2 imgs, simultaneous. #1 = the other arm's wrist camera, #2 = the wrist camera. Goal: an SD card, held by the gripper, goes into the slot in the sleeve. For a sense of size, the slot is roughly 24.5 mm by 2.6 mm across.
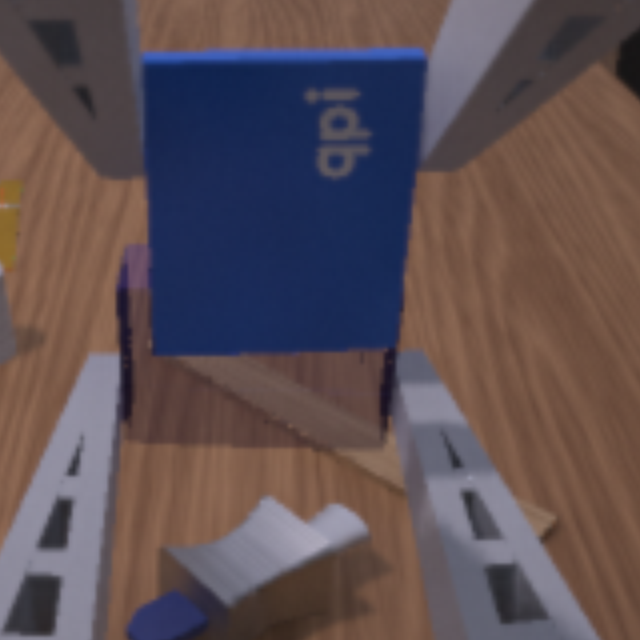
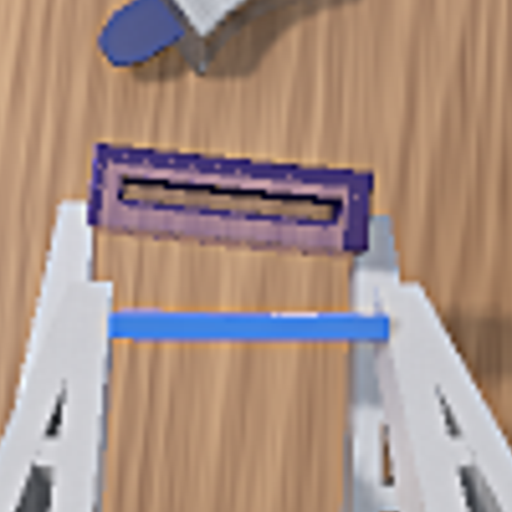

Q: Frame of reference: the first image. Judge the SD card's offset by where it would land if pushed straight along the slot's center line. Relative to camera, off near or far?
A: Near
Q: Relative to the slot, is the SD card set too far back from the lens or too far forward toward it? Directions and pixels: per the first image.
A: Too far forward toward the lens, 13 mm.
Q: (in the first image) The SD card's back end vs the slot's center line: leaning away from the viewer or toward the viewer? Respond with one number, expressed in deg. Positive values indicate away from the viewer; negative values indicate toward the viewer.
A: 0
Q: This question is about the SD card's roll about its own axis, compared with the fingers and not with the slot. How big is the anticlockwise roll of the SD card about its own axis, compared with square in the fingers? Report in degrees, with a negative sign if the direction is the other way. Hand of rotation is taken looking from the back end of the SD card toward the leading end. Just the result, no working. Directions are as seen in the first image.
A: 0
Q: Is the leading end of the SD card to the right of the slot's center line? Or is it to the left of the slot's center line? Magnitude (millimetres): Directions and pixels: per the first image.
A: 2 mm right
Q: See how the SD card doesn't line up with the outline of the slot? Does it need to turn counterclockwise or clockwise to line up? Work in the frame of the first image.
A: clockwise
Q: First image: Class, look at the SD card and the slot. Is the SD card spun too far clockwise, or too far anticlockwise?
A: anticlockwise
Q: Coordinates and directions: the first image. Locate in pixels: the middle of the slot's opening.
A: [260, 269]
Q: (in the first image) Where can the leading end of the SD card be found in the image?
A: [275, 348]
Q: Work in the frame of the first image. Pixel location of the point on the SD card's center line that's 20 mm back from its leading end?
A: [281, 177]
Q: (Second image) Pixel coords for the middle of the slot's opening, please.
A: [231, 199]
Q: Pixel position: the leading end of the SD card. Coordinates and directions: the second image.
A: [234, 321]
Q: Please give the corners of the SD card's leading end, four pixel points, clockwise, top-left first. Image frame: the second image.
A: [123, 310], [344, 312], [344, 331], [123, 329]
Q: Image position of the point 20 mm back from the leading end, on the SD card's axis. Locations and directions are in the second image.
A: [242, 325]
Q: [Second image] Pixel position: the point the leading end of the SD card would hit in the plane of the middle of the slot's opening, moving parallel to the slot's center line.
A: [234, 321]
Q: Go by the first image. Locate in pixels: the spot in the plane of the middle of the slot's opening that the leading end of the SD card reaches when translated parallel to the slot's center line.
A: [275, 349]
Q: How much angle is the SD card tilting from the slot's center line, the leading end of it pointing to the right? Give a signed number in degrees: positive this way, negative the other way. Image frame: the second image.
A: 0
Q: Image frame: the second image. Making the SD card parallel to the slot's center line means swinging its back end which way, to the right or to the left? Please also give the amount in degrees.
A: 0 degrees
